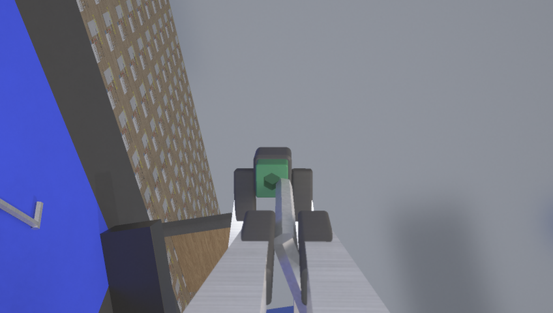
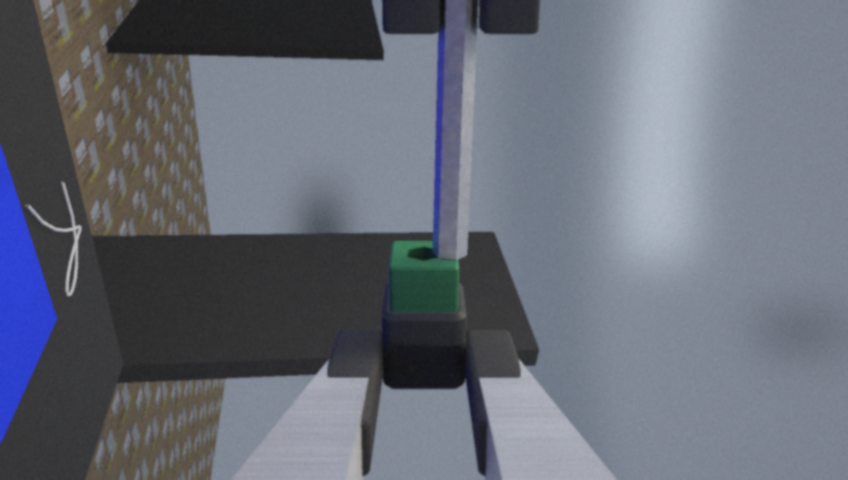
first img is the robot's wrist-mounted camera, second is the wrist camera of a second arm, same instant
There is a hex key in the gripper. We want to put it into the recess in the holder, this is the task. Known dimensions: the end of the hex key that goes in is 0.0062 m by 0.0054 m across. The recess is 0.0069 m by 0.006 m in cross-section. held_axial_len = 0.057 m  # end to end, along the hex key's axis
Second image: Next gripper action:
Turn the hex key 20° clockwise, as seen from its tail end. Move the hex key 4.6 mm left and 1.2 mm to the far side. Then push it straight in.
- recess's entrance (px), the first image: [271, 181]
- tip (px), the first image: [283, 185]
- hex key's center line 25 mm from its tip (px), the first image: [284, 209]
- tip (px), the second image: [449, 255]
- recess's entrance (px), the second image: [424, 253]
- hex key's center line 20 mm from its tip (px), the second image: [453, 144]
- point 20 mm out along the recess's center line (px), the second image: [424, 143]
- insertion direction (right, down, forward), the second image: [0.00, 0.93, 0.36]
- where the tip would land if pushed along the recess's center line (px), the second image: [449, 256]
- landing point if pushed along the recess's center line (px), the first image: [283, 185]
